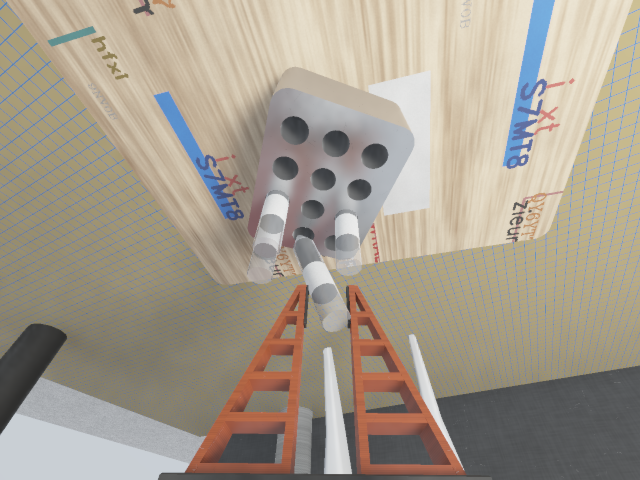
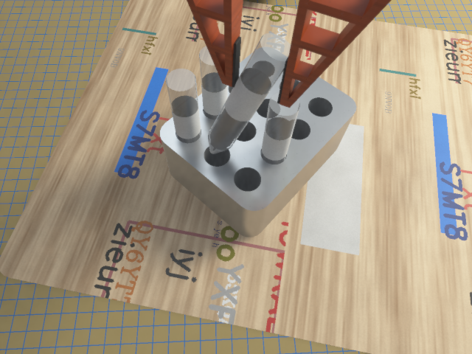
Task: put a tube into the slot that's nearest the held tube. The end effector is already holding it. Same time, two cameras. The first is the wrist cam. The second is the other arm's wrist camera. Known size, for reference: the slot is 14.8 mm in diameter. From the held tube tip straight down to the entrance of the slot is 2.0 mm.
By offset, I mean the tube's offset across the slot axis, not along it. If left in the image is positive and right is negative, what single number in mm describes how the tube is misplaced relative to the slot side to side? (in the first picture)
+2.5 mm
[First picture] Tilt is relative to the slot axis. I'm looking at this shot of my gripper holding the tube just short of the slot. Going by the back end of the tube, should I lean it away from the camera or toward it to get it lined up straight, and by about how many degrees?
Away from the camera, 11°
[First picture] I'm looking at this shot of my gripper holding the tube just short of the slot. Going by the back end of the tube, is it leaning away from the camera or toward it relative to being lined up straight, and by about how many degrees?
Toward the camera, 11°
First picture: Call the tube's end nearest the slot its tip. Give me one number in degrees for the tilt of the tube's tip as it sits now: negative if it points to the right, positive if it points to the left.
+16°
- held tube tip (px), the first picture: (299, 237)
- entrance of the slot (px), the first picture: (303, 235)
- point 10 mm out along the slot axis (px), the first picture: (302, 245)
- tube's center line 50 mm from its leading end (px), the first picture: (320, 283)
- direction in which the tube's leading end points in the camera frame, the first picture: [-0.30, -0.54, 0.79]
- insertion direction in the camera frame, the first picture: [0.01, -0.69, 0.73]
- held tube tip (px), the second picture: (213, 151)
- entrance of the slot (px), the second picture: (217, 155)
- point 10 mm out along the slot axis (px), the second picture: (216, 145)
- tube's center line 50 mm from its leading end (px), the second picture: (248, 93)
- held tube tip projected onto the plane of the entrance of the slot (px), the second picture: (213, 153)
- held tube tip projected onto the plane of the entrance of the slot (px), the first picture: (299, 235)
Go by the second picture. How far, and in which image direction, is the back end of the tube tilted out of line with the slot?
20° to the right
